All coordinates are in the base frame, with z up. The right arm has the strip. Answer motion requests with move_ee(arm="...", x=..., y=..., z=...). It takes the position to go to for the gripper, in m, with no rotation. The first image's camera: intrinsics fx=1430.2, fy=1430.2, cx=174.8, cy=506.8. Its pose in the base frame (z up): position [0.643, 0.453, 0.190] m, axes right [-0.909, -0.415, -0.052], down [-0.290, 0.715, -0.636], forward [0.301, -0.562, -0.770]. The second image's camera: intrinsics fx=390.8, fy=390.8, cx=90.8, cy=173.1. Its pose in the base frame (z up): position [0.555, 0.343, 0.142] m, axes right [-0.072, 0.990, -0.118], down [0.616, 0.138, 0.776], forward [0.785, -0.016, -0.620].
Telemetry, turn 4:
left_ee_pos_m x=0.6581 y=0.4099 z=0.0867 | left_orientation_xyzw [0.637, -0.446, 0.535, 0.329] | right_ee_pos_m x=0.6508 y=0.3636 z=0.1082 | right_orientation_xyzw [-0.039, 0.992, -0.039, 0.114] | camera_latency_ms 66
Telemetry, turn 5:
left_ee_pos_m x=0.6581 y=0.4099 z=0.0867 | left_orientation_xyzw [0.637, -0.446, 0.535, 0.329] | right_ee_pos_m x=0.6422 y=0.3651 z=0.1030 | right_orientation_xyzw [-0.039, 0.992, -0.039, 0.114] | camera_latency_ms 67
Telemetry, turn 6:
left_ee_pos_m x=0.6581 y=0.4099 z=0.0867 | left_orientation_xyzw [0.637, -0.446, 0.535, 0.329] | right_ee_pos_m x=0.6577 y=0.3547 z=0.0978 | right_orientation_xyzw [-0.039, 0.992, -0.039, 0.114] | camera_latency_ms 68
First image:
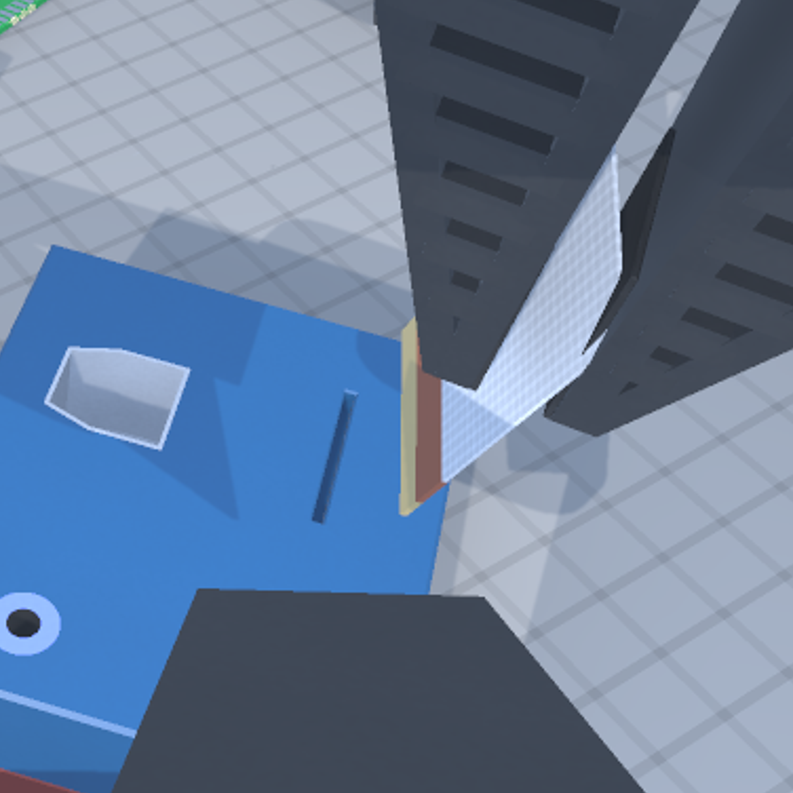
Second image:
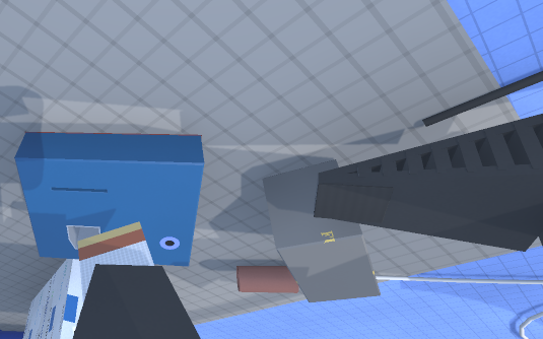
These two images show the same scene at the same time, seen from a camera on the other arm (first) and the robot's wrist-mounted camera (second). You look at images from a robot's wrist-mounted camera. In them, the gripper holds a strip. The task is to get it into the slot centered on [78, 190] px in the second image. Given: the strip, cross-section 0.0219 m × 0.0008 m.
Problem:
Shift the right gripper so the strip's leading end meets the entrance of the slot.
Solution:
move_ee(arm="right", x=0.6697, y=0.3416, z=0.0737)
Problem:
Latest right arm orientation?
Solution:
[-0.039, 0.992, -0.039, 0.114]
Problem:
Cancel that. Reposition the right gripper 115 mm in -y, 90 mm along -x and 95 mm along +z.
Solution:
move_ee(arm="right", x=0.5677, y=0.2397, z=0.1928)
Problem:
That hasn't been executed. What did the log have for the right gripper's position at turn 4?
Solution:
x=0.6508 y=0.3636 z=0.1082
